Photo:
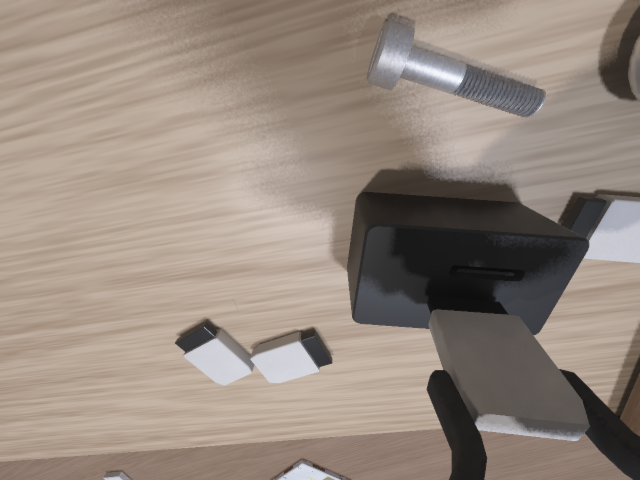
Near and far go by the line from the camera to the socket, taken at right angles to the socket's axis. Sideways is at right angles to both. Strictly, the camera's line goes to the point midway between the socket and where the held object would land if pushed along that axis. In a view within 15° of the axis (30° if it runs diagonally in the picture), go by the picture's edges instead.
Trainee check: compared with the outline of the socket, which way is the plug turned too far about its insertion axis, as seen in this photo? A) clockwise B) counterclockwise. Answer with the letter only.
B

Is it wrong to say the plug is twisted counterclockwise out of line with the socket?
No

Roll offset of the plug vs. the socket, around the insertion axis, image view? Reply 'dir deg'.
ccw 3.2

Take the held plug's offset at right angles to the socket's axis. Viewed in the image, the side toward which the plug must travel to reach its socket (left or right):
Right

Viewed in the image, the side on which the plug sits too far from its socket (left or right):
Left

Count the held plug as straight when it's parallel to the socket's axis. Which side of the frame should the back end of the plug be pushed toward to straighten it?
Right

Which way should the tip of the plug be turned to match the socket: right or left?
Left

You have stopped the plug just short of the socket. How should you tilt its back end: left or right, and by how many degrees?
Right, 3.9°

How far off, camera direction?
5.9 mm too far from the camera.

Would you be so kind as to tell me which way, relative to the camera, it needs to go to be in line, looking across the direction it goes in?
Toward the camera
